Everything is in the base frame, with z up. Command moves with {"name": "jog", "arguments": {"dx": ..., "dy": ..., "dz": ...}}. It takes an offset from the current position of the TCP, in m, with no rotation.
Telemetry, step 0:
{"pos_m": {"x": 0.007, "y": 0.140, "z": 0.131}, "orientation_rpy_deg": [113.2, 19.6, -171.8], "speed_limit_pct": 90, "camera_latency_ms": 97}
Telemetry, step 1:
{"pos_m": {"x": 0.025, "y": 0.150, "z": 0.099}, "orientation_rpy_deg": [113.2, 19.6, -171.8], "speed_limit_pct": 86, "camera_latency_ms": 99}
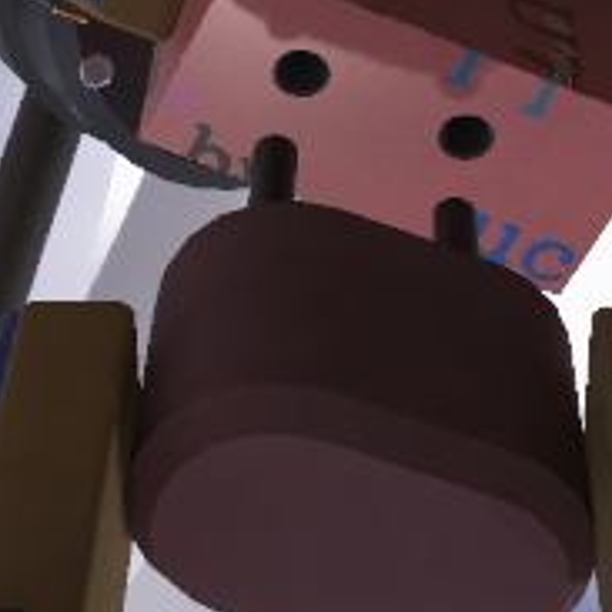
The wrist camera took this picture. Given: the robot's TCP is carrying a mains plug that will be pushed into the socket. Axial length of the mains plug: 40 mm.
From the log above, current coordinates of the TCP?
{"x": 0.025, "y": 0.150, "z": 0.099}

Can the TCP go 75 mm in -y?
{"name": "jog", "arguments": {"dx": 0.000, "dy": -0.075, "dz": 0.000}}
